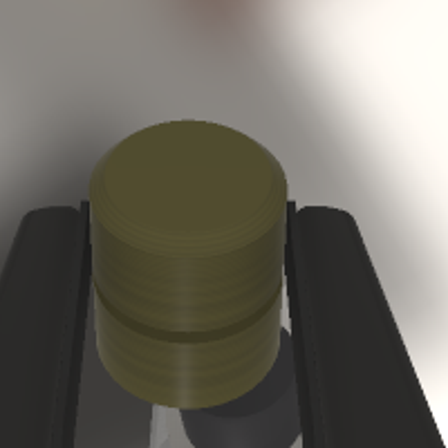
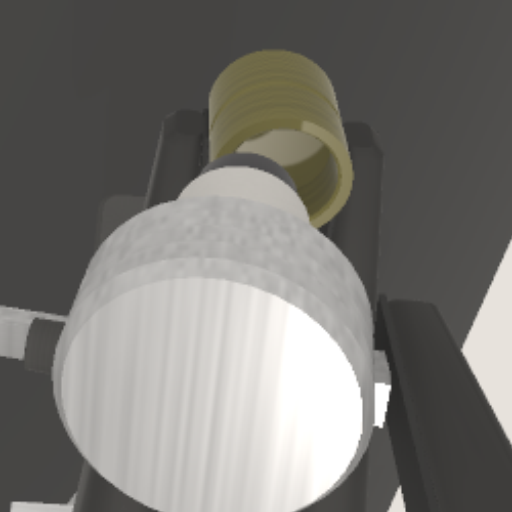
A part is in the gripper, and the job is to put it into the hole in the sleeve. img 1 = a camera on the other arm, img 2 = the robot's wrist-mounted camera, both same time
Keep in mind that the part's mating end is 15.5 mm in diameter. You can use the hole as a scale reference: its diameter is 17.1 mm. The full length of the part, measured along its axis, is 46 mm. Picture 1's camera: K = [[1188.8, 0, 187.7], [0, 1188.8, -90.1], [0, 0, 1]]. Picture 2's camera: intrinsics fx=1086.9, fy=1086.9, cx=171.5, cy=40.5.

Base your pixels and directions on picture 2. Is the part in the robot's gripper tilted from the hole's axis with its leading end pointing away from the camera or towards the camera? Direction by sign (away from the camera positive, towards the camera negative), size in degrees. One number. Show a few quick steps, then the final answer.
If it were straight, the part would be seen about 35° from end-on
It's seen about 30° from end-on
Its rear end leans 35 - 30 = 5° towards the camera, so its leading end points away from the camera
Answer: 5
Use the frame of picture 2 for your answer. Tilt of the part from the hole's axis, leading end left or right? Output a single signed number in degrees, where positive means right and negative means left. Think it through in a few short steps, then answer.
Leading end at (246, 196)
30 mm back along its center line: (224, 317)
If it were straight, that would be at (257, 336)
The difference has a component of 30.2 px left
At about 8.13 px/mm, that's 30.2 / 8.13 = 3.7 mm
Its rear end leans asin(3.7 / 30) = 7° that way, so its leading end points right
Answer: 7
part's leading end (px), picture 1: (235, 361)
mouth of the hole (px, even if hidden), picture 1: (188, 331)
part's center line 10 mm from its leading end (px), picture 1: (245, 412)
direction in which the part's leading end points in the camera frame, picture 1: [-0.14, -0.83, -0.54]
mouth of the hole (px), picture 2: (281, 179)
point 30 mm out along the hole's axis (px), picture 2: (299, 311)
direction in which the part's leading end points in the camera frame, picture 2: [0.15, -0.36, 0.92]
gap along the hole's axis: 4.5 mm
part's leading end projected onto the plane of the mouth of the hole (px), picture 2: (244, 179)
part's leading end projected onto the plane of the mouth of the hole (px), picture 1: (235, 334)
